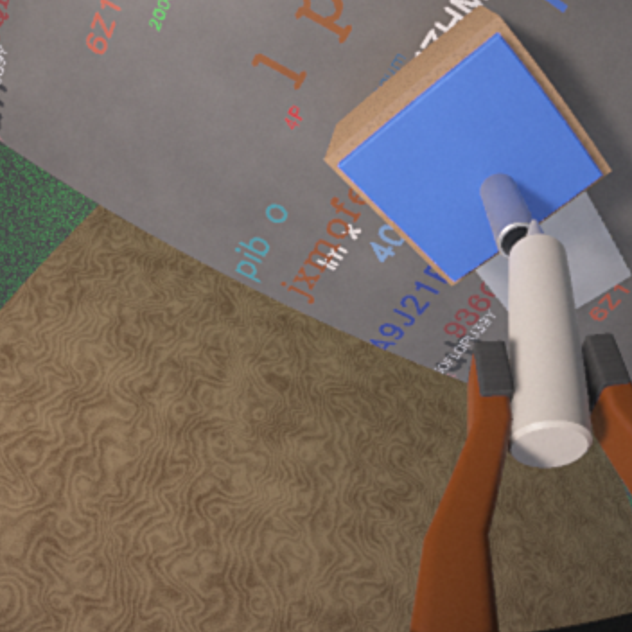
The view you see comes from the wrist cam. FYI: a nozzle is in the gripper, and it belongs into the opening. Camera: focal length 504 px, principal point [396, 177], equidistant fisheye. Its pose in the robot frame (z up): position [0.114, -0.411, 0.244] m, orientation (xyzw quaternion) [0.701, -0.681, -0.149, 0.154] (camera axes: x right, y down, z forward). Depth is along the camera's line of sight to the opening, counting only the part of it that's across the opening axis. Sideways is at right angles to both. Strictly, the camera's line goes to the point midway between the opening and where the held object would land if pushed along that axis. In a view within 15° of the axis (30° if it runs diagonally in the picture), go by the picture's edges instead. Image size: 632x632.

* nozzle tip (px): [534, 222]
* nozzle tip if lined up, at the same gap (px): [521, 247]
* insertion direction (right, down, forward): [0.00, -0.42, 0.91]
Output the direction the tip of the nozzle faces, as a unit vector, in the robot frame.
[0.05, -0.18, -0.98]
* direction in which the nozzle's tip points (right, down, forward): [0.18, -0.45, 0.87]
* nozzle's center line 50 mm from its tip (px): [543, 324]
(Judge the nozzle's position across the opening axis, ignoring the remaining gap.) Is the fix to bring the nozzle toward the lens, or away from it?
Away from the lens, 7 mm.
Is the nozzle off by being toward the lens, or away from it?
Toward the lens, 7 mm.
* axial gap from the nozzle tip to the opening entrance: 3 mm
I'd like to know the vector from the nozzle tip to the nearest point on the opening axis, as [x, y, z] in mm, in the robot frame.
[-10.2, 3.1, 0.0]
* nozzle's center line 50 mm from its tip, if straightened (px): [577, 317]
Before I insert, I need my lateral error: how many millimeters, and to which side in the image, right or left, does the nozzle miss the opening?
8 mm, right
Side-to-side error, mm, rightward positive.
8 mm
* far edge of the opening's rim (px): [525, 256]
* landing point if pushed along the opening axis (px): [532, 217]
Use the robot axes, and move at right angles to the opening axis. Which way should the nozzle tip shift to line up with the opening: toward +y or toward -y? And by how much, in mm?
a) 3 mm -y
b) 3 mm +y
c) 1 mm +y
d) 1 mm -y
b
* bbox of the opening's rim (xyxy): [501, 226, 537, 258]
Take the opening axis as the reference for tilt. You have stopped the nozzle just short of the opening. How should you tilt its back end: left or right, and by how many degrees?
Right, 10°
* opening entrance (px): [519, 242]
